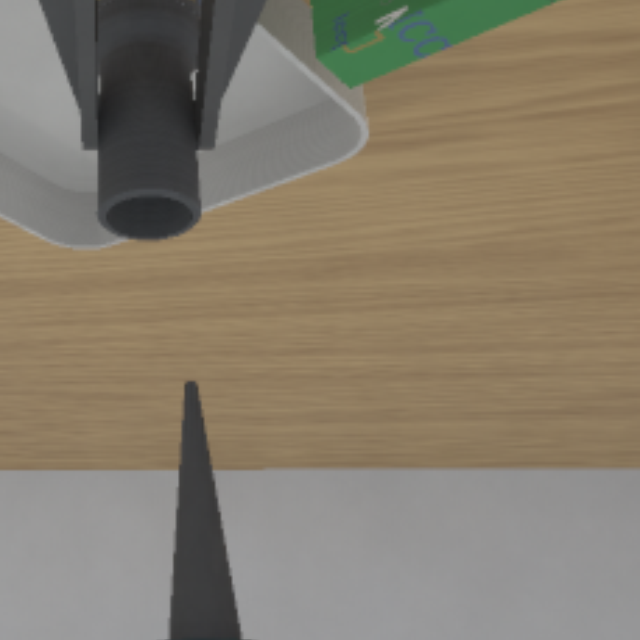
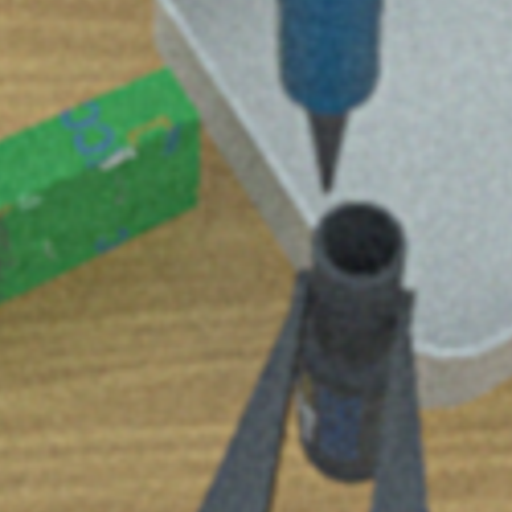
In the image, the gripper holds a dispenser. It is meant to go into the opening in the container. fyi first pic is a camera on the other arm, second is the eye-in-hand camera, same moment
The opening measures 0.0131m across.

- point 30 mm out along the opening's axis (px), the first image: [155, 419]
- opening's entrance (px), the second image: [359, 240]
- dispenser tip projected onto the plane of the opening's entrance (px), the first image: [180, 187]
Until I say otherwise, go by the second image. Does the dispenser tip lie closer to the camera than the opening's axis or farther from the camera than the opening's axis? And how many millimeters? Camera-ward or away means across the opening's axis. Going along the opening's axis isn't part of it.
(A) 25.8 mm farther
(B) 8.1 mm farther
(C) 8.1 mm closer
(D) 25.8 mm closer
C
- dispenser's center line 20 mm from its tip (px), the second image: [328, 110]
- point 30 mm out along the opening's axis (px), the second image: [365, 137]
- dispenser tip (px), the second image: [326, 189]
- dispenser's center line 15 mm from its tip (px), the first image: [198, 514]
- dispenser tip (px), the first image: [191, 383]
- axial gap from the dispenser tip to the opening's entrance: 28.2 mm
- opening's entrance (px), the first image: [149, 217]
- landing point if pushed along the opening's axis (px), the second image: [325, 284]
